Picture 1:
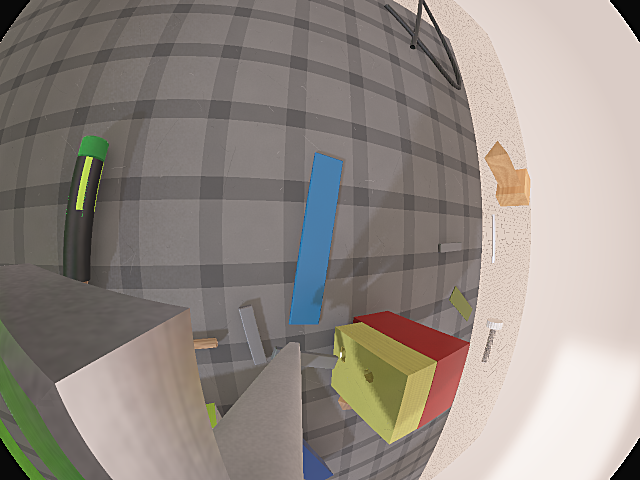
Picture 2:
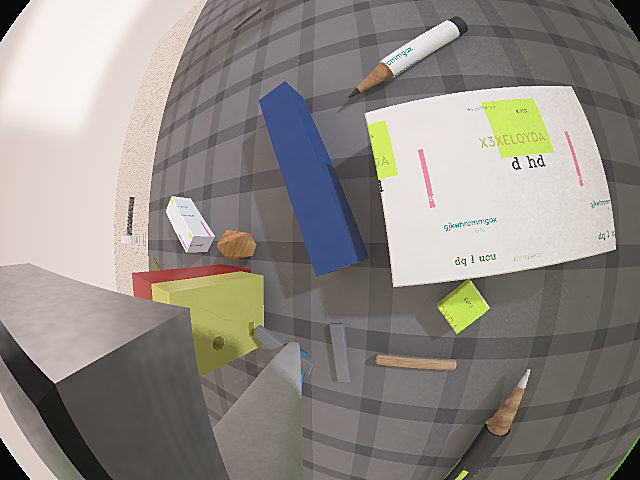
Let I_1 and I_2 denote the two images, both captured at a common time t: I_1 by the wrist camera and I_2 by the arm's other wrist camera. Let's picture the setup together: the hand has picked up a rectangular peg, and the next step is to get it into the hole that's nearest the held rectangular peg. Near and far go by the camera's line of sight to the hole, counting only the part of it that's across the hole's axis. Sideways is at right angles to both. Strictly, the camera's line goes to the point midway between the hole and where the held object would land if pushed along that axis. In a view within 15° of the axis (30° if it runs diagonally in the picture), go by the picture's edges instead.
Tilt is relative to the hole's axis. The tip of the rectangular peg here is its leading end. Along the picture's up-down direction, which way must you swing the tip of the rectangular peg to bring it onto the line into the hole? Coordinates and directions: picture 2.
Downward
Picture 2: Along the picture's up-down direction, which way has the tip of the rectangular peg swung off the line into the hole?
Upward
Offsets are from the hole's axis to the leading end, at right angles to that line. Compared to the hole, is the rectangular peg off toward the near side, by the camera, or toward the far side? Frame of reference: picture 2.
Toward the near side, 3.3 mm.
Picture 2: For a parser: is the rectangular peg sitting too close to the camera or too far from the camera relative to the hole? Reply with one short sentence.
It is too close to the camera.
